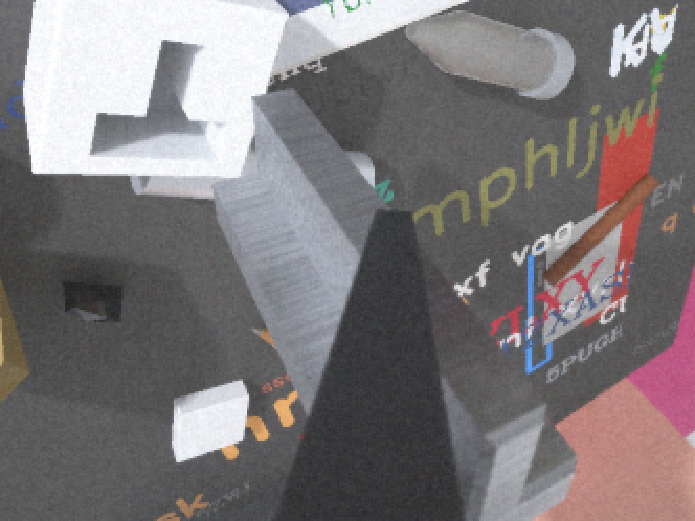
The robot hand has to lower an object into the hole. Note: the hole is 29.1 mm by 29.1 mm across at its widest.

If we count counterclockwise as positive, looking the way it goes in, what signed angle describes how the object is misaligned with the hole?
20°
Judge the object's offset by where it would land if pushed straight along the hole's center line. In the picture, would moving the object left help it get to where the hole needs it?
Yes
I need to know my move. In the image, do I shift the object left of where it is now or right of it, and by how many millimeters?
Left of it, 14.2 mm
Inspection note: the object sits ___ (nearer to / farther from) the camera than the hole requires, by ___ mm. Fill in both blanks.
Farther from, 9.3 mm
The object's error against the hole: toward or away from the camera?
Away
